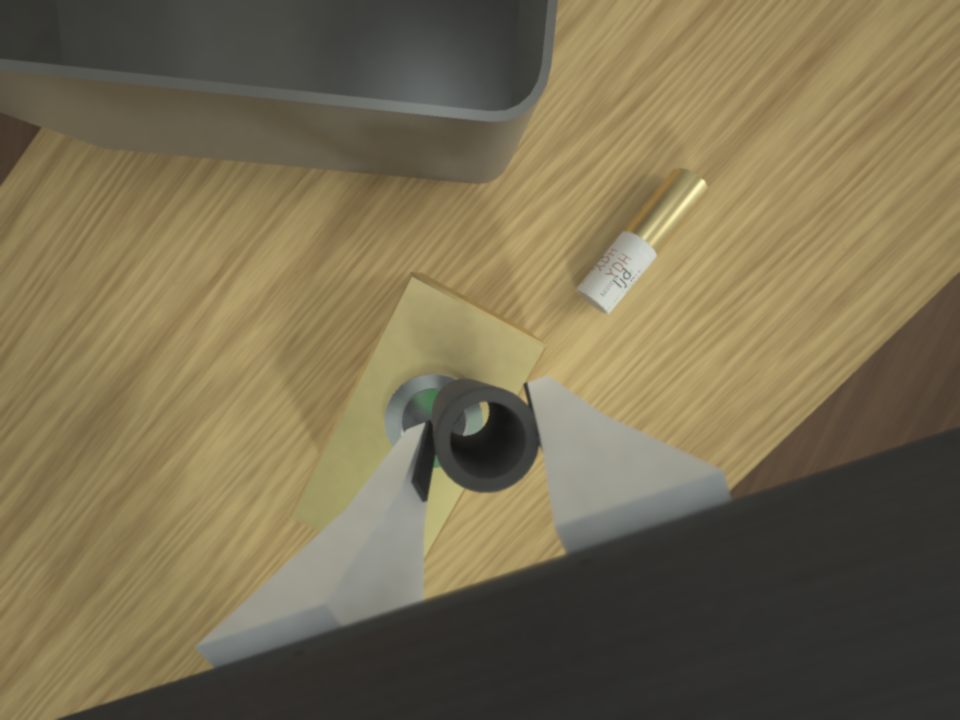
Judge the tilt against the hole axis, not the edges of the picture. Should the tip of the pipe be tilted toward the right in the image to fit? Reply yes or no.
yes
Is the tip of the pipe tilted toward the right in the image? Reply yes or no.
no
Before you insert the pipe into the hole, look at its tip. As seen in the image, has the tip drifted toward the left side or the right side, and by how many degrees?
The left side, 3 degrees
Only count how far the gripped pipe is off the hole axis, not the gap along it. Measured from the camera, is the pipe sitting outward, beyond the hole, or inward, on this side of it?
Inward
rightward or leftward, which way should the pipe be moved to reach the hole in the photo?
leftward
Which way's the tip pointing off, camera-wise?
Away from the camera.
